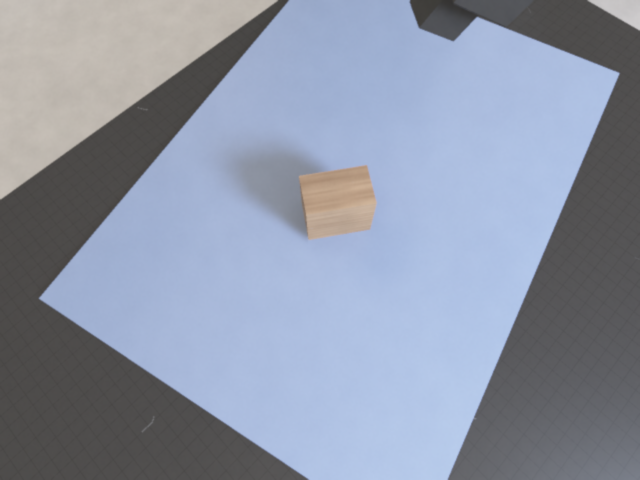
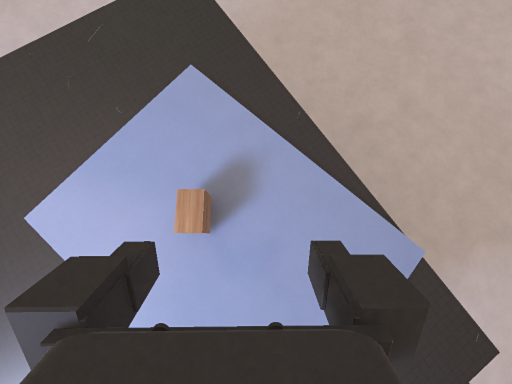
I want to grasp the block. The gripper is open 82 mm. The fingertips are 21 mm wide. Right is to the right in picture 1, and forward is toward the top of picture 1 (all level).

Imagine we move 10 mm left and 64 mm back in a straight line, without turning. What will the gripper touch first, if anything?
Nothing
